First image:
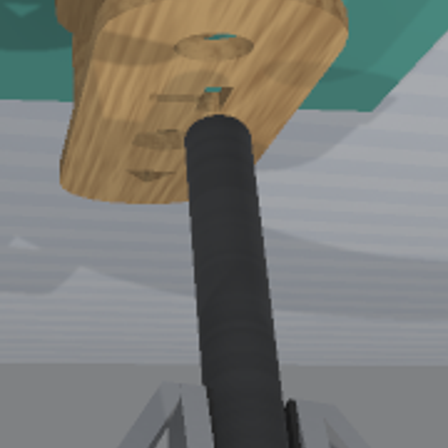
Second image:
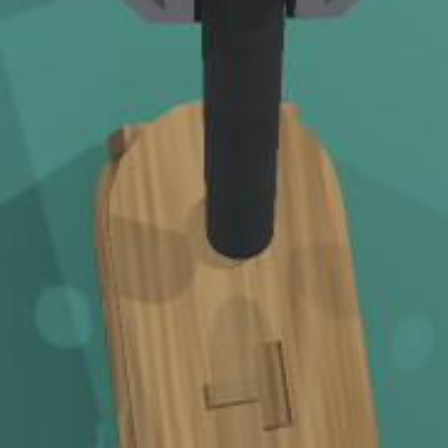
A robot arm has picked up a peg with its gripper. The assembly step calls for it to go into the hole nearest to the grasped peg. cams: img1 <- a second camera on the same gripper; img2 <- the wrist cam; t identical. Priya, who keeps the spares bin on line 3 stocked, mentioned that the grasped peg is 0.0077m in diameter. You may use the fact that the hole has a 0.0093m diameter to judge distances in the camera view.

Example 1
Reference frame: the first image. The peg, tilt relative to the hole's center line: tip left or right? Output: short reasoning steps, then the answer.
Tip at [217, 140]
30 mm back along its center line: [236, 335]
If it were straight, that would be at [227, 400]
The difference has a component of 10.9 px right
At about 9.38 px/mm, that's 10.9 / 9.38 = 1.2 mm
Its tail end leans asin(1.2 / 30) = 2° that way, so its tip points left
Answer: Left
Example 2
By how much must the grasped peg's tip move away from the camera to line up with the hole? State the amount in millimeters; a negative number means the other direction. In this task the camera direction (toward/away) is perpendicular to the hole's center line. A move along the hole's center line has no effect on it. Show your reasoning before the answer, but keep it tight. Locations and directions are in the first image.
Tip at [217, 140], hole at [213, 47]
Gap along the axis ≈ 11.2 mm
Pushed straight in, it lands at [214, 47]
Its miss has a component of 0.5 px toward the camera
Scale that way ≈ 3.01 px/mm
Offset = 0.5 / 3.01 = 0.2 mm
Answer: 0.2
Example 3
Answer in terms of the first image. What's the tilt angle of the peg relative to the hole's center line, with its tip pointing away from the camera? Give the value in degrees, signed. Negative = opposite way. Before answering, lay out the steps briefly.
If it were straight, the peg would be seen about 74° from end-on
It's seen about 41° from end-on
Its tail end leans 74 - 41 = 33° toward the camera, so its tip points away from the camera
Answer: 33
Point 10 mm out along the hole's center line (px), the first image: [217, 131]
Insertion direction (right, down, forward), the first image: [-0.05, -0.99, 0.12]
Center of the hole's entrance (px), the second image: [223, 230]
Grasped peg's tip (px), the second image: [239, 229]
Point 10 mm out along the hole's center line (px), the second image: [238, 231]
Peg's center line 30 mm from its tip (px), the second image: [242, 66]
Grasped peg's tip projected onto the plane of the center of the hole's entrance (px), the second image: [223, 228]
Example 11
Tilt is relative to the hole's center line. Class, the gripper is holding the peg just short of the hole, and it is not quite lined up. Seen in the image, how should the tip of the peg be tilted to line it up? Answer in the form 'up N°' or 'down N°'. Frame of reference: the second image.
up 32°
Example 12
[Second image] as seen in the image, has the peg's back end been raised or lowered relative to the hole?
it's been raised.
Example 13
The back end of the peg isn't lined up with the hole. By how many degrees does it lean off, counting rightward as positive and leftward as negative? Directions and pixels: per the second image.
-8°
